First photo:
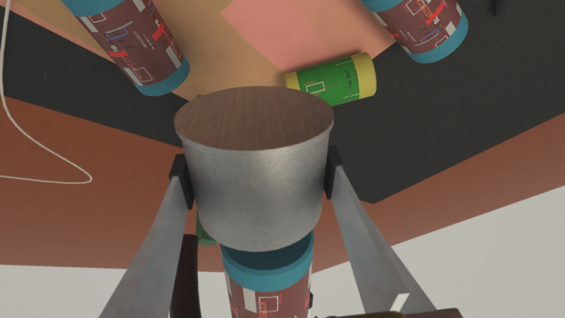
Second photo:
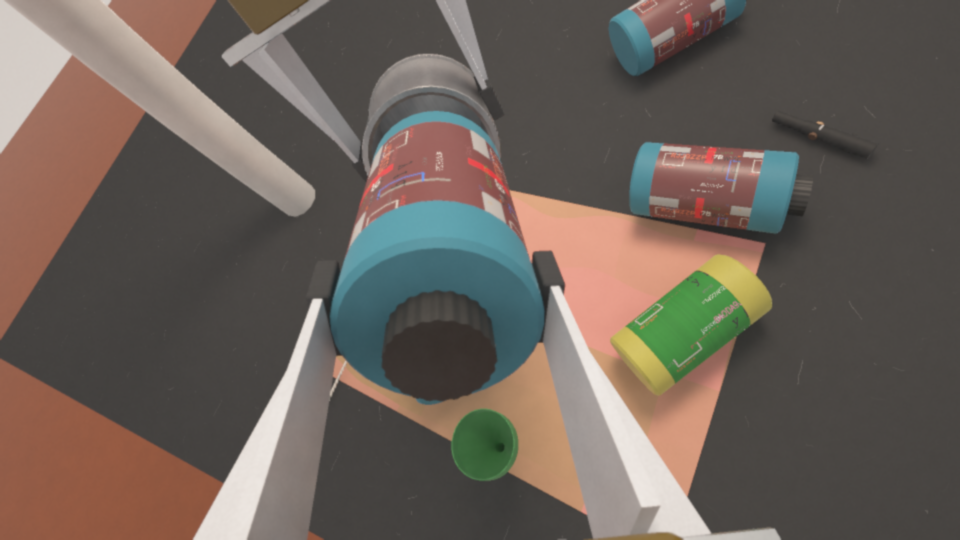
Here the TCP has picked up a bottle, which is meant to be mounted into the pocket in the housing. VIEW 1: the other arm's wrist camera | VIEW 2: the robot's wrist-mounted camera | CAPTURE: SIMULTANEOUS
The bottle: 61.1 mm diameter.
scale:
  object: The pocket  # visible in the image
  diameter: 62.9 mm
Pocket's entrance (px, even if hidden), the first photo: [261, 202]
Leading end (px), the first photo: [267, 232]
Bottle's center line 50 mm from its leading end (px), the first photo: [269, 281]
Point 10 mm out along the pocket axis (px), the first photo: [261, 214]
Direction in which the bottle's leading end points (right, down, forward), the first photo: [0.00, -0.86, -0.51]
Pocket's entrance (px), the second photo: [432, 157]
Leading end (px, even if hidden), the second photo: [437, 174]
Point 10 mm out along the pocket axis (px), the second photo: [433, 165]
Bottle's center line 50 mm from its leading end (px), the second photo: [438, 225]
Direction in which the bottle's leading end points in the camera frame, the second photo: [-0.08, -0.57, 0.82]
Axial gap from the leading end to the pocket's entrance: 25.6 mm
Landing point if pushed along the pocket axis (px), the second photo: [436, 152]
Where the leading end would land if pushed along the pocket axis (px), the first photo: [265, 203]

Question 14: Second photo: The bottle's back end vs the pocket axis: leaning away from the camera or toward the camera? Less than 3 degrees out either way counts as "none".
none

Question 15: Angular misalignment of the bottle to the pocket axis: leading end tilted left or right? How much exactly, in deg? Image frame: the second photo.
Right, 1.3 degrees

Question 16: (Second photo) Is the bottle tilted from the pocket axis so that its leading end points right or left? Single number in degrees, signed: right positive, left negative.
1.3

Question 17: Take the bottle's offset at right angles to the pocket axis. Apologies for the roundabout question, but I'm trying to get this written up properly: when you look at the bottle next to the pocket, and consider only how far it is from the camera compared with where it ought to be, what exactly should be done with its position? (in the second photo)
Move it farther from the camera

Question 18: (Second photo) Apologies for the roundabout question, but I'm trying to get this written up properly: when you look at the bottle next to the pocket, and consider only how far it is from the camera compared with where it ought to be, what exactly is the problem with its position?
It's too close to the camera
